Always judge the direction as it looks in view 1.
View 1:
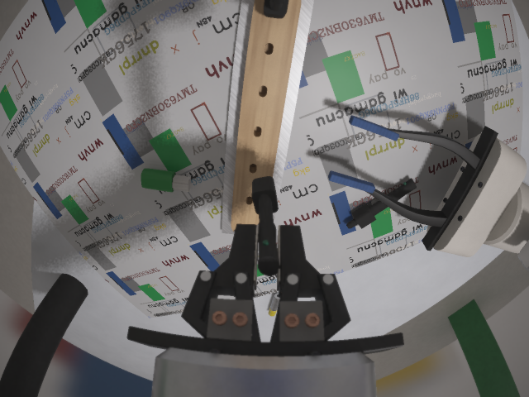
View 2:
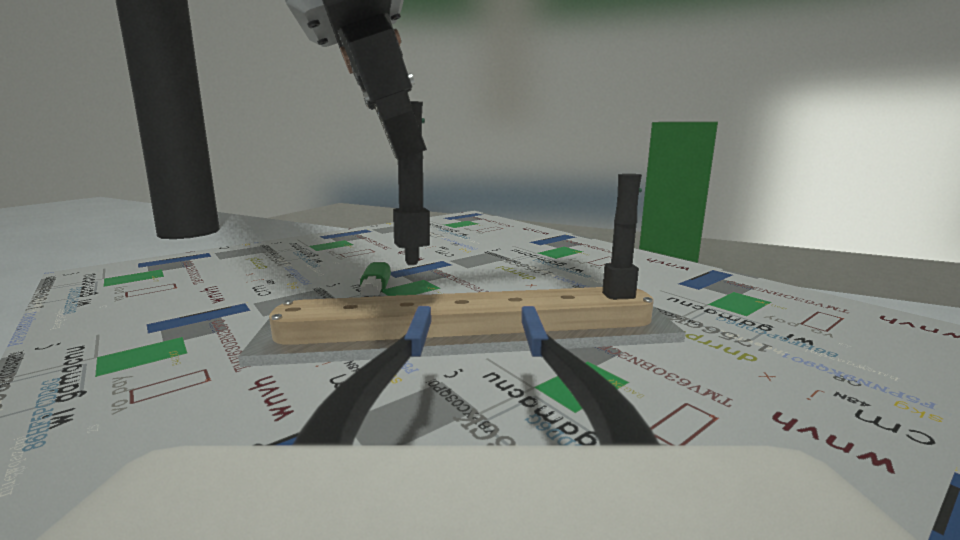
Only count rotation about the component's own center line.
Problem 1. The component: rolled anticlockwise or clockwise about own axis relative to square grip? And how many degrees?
11° anticlockwise
